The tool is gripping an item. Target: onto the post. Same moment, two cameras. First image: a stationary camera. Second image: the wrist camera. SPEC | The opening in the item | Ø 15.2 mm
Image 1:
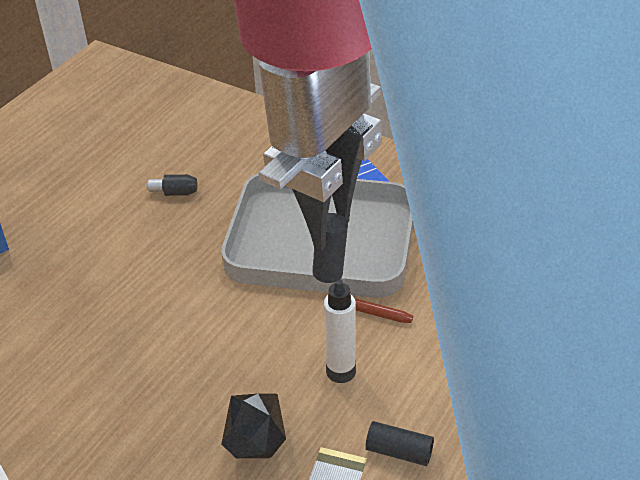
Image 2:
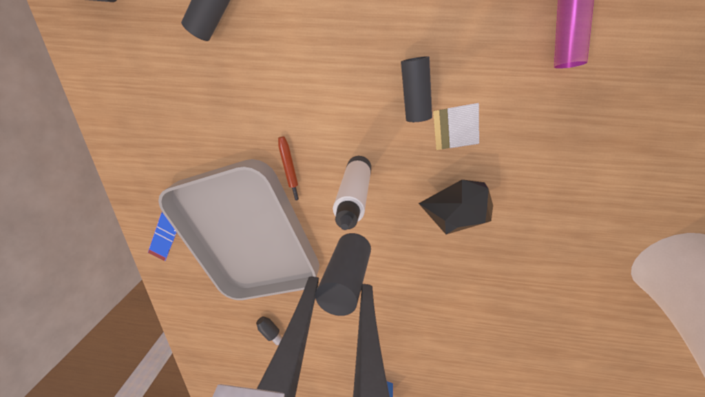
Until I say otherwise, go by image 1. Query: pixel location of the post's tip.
(339, 282)

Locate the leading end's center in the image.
(327, 272)

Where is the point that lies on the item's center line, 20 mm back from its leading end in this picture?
(329, 247)

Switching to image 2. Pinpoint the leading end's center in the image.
(354, 247)

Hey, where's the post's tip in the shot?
(344, 227)

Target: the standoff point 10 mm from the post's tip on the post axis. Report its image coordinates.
(341, 237)

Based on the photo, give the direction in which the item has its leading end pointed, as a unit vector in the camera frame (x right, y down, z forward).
[0.21, -0.43, 0.88]

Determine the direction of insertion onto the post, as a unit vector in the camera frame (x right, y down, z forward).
[0.12, -0.48, 0.87]

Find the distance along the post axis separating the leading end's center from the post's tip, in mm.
12.2

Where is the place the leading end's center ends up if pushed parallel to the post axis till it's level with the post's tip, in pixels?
(356, 233)

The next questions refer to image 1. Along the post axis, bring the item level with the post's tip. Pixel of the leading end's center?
(327, 287)

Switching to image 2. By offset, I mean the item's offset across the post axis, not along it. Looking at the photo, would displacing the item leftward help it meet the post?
Yes

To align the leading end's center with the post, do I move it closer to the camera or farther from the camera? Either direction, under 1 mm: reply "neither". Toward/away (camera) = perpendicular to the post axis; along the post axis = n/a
Closer

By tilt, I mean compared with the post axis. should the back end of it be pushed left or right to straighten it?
right
